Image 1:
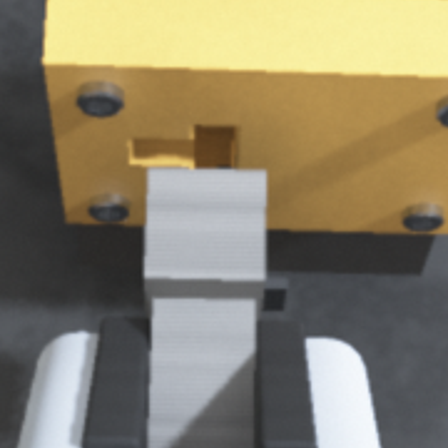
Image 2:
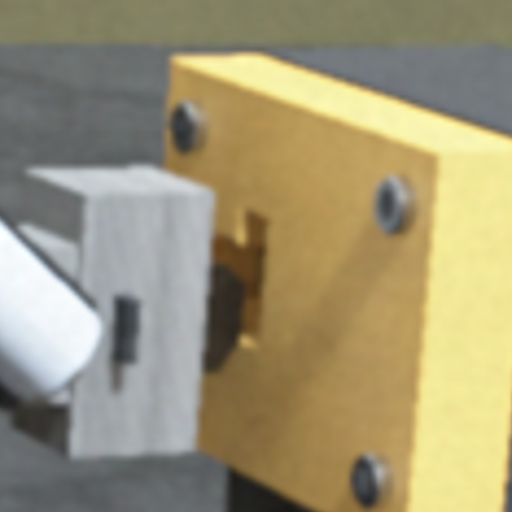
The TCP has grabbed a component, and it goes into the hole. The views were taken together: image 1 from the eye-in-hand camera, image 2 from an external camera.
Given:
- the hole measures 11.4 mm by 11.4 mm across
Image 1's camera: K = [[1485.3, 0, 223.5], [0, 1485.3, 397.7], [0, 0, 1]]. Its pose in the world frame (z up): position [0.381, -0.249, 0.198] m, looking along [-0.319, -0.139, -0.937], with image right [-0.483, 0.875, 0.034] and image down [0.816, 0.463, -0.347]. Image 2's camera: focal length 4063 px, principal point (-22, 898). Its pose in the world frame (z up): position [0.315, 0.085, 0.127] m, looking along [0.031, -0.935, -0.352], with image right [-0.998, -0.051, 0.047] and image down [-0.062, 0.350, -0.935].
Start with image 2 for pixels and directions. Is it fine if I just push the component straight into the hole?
No. Shift the component 3.3 mm toward the top of the picture and 2.0 mm further from the camera. Then slide it straight in.
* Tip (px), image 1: (207, 176)
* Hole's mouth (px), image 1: (183, 153)
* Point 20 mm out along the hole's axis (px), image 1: (179, 316)
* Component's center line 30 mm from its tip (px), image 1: (201, 423)
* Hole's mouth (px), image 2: (231, 270)
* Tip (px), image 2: (229, 307)
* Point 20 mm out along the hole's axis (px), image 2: (37, 280)
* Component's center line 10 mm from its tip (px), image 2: (133, 310)
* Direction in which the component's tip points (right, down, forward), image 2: [0.90, -0.09, 0.42]
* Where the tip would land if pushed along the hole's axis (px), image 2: (243, 306)
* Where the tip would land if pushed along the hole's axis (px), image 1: (207, 165)
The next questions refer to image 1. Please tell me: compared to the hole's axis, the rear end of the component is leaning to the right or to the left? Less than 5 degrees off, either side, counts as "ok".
ok
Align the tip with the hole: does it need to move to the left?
Yes
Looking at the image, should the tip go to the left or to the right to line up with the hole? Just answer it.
Left
